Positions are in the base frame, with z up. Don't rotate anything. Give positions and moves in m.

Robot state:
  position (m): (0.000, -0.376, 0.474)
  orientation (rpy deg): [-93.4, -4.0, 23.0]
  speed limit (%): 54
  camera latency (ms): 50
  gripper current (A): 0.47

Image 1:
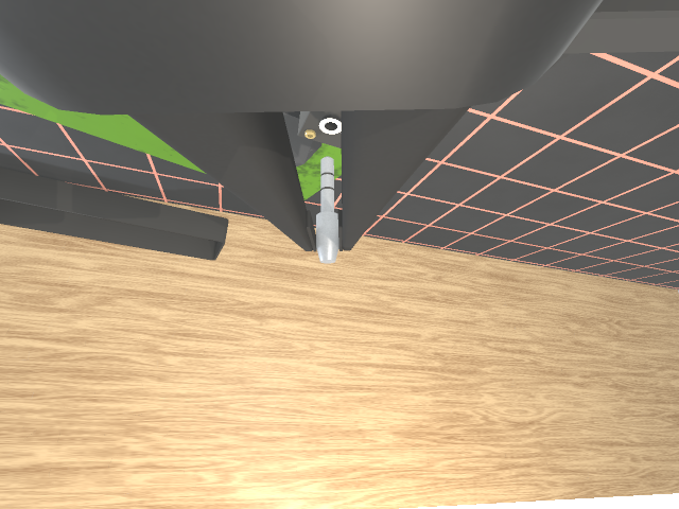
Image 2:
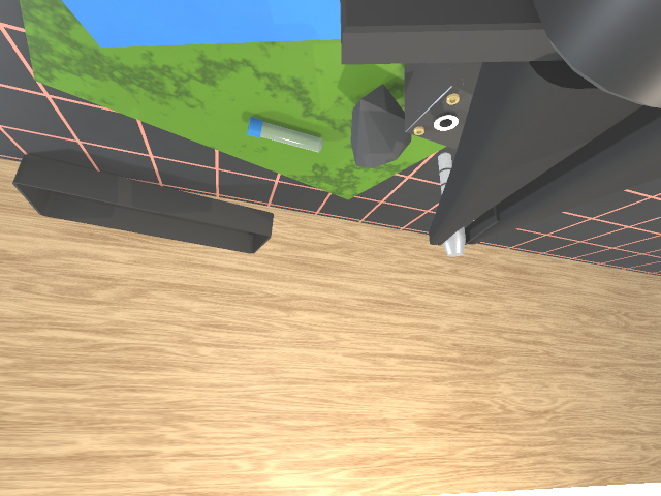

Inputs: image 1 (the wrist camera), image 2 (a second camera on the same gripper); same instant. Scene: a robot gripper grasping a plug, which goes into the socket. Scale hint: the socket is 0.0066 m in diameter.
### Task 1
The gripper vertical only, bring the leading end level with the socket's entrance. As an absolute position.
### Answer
(0.000, -0.376, 0.457)
